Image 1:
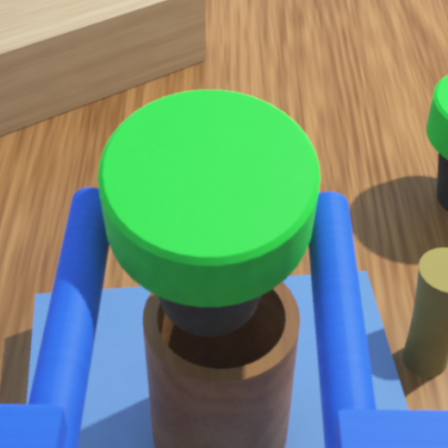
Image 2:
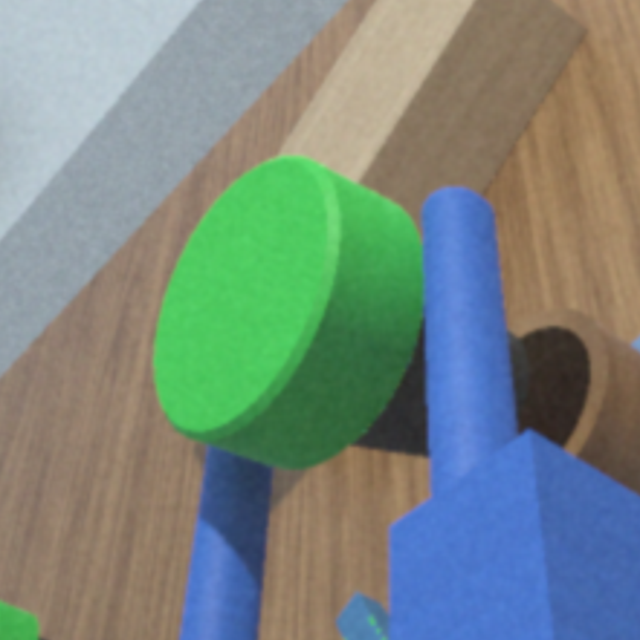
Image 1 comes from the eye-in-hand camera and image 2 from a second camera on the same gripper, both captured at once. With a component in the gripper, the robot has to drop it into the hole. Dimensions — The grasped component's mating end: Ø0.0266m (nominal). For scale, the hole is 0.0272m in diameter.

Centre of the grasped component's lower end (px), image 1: (209, 291)
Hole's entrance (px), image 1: (221, 315)
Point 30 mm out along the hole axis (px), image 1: (222, 213)
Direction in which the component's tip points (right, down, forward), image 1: [-0.02, 0.58, 0.81]
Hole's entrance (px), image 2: (519, 409)
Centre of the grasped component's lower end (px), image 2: (474, 393)
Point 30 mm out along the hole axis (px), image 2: (357, 310)
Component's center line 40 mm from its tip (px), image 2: (247, 297)
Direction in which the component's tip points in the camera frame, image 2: [0.74, 0.34, 0.58]
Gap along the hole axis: 6 mm
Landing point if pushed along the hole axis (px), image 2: (506, 412)
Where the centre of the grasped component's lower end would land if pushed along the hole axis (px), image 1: (209, 311)
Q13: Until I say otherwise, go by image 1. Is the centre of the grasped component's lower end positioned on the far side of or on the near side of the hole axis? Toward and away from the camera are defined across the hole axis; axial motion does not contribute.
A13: Far side
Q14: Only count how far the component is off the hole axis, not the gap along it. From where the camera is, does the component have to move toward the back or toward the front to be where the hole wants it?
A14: front
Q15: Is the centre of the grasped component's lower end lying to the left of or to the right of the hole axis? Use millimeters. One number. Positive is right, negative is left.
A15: -2
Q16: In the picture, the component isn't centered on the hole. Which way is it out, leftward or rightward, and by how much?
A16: Leftward, 2 mm
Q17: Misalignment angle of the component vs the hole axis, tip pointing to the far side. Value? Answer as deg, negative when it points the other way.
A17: 11
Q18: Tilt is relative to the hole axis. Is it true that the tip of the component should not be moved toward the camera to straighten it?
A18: No
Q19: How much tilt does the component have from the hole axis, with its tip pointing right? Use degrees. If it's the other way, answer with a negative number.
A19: 0
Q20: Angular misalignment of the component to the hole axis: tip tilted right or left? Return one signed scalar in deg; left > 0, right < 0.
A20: 0
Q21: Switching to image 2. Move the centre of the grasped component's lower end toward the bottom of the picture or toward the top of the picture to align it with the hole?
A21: Up
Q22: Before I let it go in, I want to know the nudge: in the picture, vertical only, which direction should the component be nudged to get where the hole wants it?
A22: Up
